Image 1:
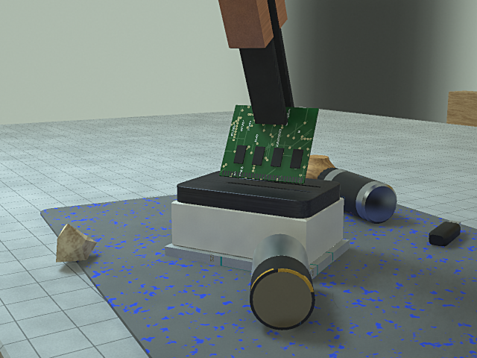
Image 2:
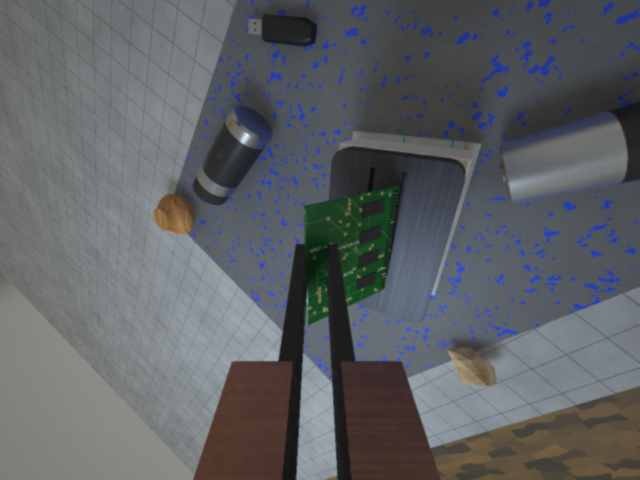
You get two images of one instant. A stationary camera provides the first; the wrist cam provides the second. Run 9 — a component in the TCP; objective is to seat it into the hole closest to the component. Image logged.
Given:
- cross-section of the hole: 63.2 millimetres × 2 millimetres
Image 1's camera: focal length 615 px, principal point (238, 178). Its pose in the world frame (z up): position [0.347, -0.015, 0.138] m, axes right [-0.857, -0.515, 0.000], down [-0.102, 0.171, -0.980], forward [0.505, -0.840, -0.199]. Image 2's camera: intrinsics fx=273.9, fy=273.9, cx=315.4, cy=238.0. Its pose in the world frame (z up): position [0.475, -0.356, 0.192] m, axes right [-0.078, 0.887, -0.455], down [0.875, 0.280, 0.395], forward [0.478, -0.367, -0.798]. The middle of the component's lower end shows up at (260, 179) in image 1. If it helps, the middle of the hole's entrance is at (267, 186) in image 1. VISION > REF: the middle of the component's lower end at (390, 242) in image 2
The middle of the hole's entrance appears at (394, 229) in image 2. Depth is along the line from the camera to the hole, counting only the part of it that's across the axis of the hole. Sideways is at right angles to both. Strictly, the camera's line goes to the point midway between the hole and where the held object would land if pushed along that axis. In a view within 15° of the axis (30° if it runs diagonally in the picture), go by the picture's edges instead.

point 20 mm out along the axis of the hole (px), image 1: (268, 157)
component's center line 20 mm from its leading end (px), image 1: (266, 152)
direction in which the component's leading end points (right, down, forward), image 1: [-0.21, 0.94, -0.26]
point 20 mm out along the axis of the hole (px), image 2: (384, 244)
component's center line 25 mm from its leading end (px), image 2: (355, 254)
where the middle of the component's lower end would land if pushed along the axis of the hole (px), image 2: (391, 238)
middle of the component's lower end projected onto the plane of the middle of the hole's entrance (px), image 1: (260, 186)

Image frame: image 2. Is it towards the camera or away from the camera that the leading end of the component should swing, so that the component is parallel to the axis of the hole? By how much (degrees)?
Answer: 11.1° away

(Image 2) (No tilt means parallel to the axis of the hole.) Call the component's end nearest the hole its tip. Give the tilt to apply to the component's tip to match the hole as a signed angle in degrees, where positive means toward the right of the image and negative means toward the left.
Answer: -27.3°

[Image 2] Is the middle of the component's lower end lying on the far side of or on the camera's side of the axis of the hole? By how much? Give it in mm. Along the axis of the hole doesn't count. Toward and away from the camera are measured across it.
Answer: 6 mm to the far side

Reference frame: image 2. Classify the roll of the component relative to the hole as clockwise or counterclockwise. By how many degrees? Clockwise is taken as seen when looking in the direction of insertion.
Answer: 2.9° counterclockwise

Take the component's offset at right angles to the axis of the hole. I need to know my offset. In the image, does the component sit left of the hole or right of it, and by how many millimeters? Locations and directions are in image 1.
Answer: Left of it, 5 mm

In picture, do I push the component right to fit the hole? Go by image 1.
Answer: Yes
